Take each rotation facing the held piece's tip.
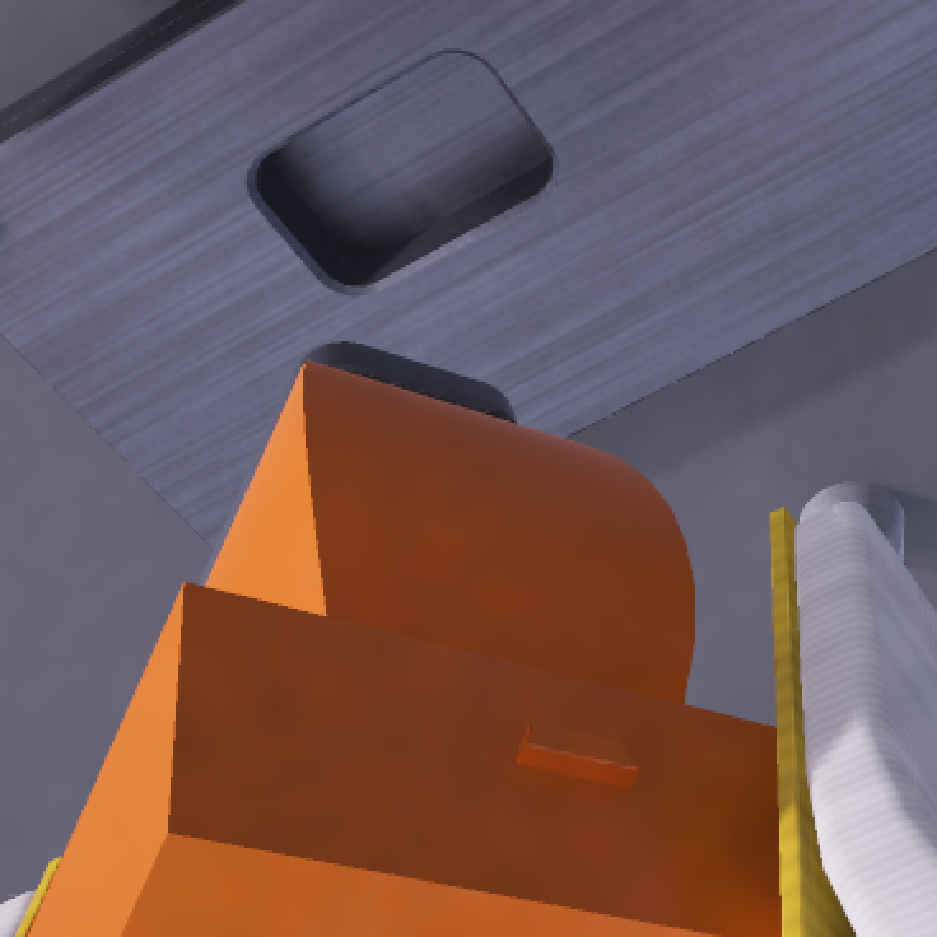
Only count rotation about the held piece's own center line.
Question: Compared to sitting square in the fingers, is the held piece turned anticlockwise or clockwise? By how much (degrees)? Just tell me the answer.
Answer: 31° clockwise

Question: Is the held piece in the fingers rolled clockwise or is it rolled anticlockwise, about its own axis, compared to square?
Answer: clockwise
